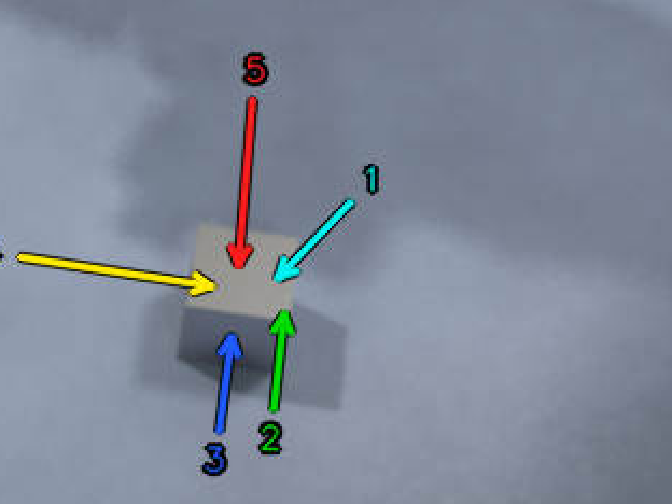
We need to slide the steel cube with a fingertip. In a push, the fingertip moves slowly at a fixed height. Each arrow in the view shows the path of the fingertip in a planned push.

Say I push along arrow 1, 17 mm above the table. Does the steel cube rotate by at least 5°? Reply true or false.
true
